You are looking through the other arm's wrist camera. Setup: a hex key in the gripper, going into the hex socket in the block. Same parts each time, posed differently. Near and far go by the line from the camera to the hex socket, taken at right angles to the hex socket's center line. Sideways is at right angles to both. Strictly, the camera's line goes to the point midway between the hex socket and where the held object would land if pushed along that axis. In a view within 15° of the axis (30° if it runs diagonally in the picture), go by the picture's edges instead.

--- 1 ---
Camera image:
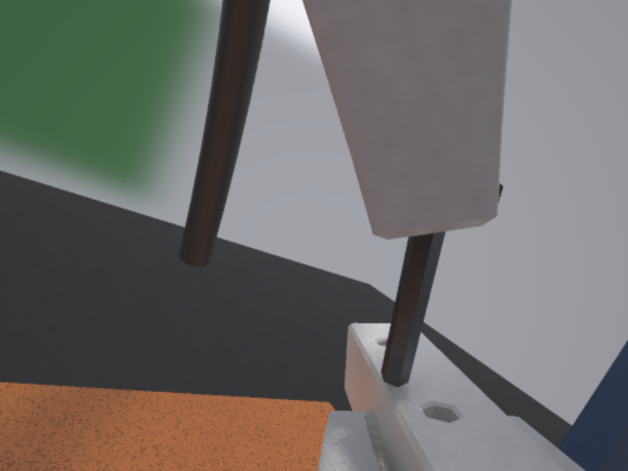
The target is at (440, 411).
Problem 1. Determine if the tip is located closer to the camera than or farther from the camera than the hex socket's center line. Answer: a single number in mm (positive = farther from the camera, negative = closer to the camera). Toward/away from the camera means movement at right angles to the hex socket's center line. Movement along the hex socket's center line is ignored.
7.0

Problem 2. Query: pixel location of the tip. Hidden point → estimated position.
(394, 378)

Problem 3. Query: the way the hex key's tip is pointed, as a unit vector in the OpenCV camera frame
[-0.08, 0.89, 0.45]

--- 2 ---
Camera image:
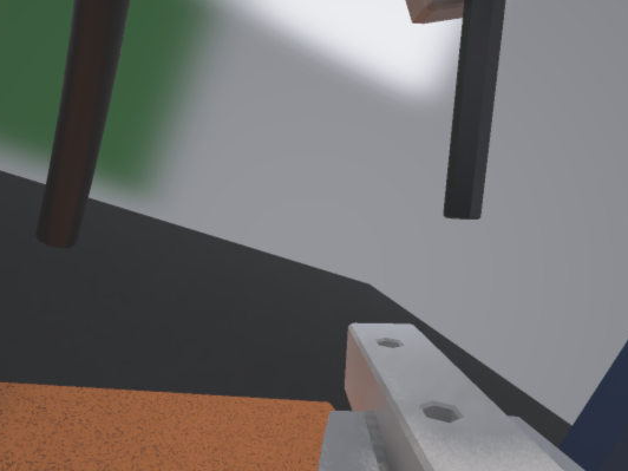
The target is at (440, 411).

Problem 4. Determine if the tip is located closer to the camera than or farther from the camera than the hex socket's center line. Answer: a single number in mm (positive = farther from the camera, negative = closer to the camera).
0.0

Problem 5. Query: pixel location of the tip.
(461, 218)

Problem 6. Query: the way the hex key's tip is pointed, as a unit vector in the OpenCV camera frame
[-0.04, 0.98, 0.18]

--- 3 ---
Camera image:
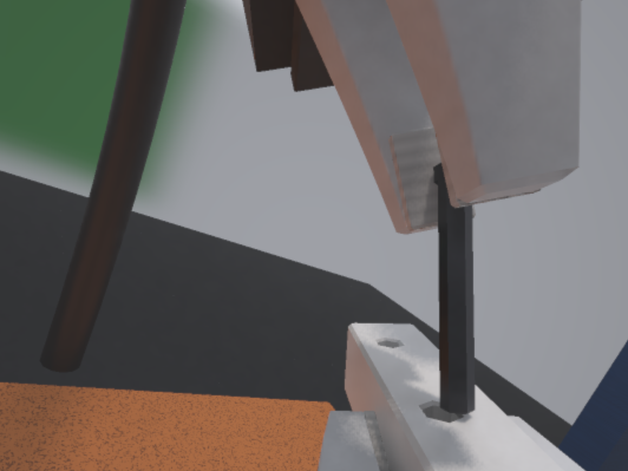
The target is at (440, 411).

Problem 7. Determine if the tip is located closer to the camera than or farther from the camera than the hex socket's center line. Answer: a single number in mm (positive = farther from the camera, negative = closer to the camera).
-0.1

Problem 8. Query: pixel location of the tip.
(457, 410)

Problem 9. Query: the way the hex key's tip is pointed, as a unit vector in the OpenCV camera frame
[-0.01, 1.00, -0.06]

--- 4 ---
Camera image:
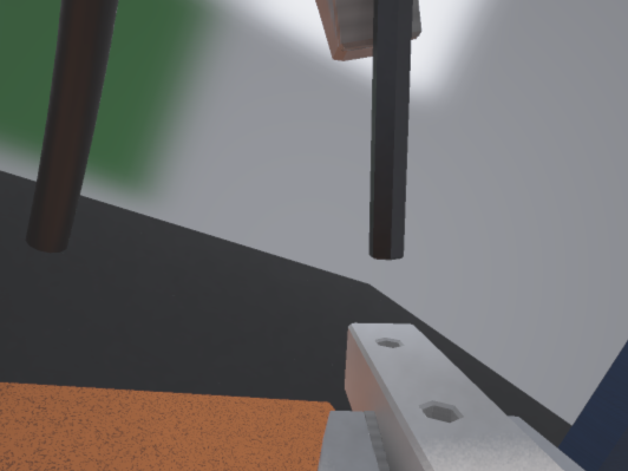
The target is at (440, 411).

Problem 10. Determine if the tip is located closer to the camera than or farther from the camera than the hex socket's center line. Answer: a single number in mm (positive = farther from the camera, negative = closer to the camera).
-3.0

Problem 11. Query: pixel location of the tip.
(385, 257)

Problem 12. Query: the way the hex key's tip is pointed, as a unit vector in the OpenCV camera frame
[0.01, 0.98, 0.20]

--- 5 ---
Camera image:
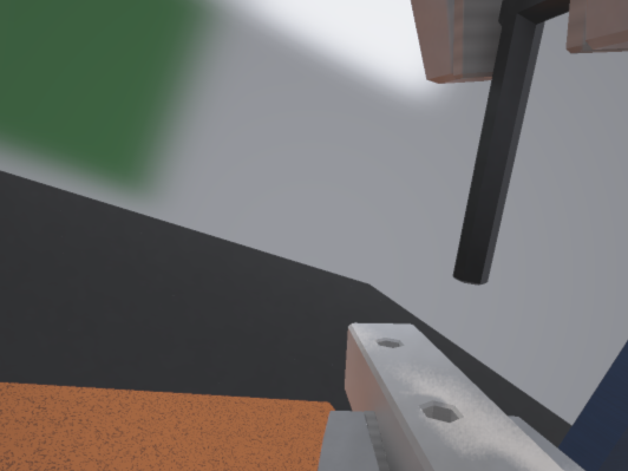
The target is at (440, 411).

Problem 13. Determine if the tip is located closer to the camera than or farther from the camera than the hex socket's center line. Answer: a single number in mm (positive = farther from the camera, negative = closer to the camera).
3.2

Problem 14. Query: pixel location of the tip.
(469, 281)

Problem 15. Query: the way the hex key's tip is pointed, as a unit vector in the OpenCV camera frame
[-0.11, 0.96, 0.24]

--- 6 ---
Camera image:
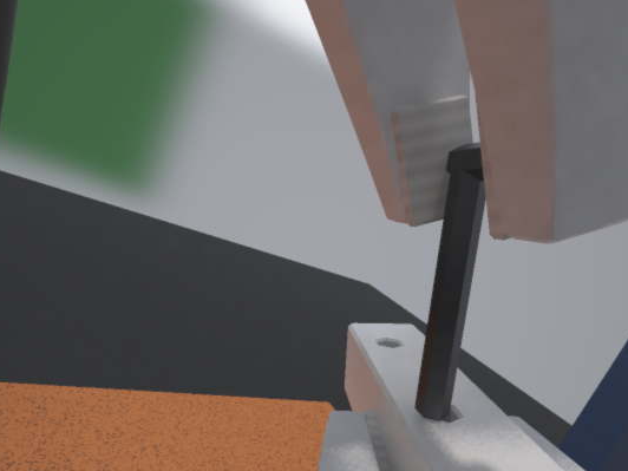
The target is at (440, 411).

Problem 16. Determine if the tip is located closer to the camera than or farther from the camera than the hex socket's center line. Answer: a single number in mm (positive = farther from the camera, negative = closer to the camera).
-1.7

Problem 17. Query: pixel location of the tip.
(431, 413)

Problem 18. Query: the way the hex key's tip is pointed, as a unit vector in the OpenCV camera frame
[-0.10, 0.98, 0.18]

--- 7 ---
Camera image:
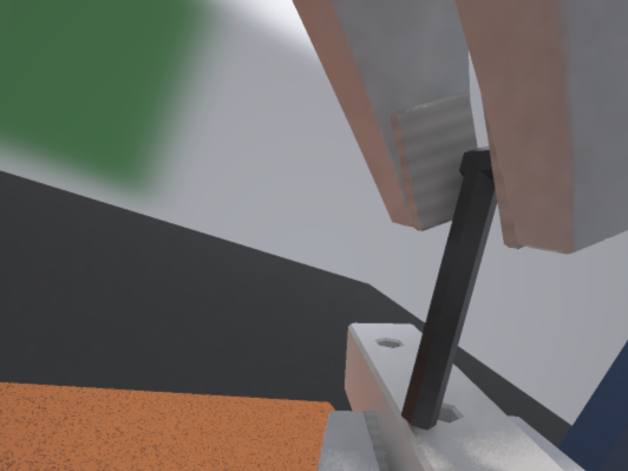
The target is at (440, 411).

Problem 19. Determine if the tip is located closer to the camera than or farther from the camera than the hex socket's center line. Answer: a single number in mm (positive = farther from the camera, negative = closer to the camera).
-5.3

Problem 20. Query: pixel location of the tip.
(417, 422)

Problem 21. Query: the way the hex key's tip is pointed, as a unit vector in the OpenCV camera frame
[-0.22, 0.97, 0.12]
